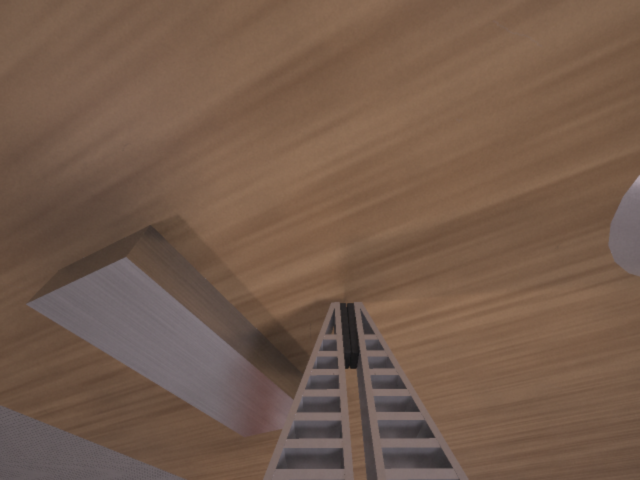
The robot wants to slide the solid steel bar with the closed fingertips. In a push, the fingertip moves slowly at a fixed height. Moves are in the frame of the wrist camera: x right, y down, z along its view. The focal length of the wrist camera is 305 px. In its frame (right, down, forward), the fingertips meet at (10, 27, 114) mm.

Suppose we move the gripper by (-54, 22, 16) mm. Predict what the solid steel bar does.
It slides along with almost no turn.

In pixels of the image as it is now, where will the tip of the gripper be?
(217, 352)

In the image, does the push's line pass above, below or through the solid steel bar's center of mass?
Through it
